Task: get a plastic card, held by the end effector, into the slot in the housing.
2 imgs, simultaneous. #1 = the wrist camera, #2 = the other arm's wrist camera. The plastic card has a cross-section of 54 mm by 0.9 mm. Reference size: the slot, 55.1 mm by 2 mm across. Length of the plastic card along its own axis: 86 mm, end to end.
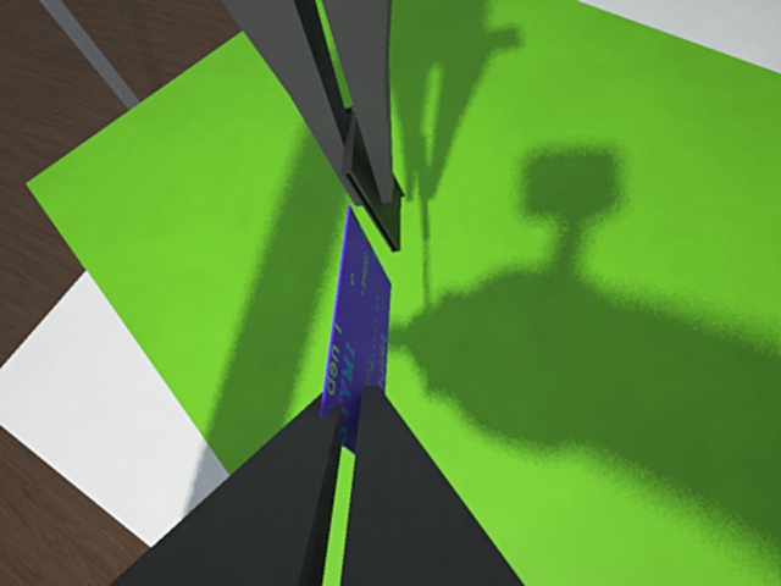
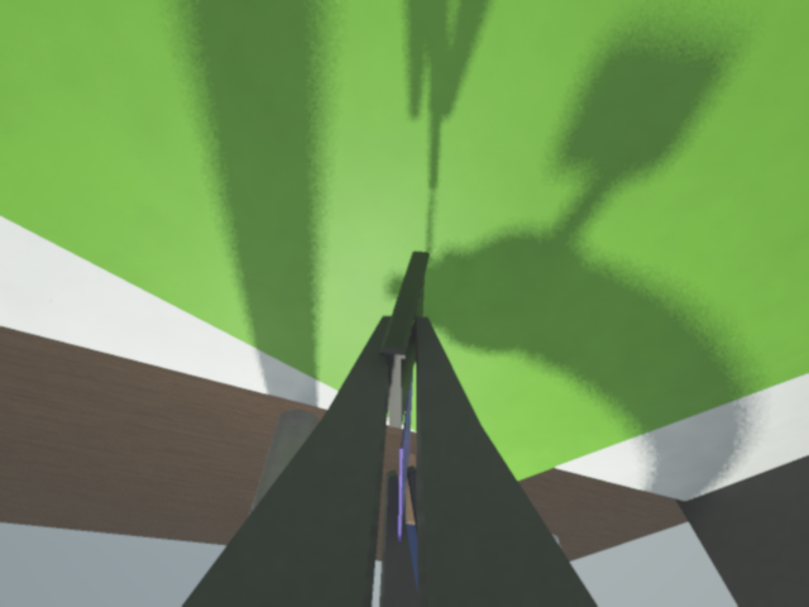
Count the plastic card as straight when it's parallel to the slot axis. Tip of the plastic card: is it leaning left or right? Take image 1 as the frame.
Right.

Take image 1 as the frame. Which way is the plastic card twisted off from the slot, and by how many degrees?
Clockwise, 4°

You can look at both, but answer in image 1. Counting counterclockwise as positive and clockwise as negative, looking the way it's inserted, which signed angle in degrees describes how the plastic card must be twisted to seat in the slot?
4°

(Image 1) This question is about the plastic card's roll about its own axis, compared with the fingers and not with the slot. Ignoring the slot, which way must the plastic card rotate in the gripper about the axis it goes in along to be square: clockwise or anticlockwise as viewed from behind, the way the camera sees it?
clockwise

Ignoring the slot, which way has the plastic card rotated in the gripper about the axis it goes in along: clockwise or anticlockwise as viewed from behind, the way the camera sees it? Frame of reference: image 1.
anticlockwise

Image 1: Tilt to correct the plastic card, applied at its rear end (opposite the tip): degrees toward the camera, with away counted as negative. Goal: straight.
-3°
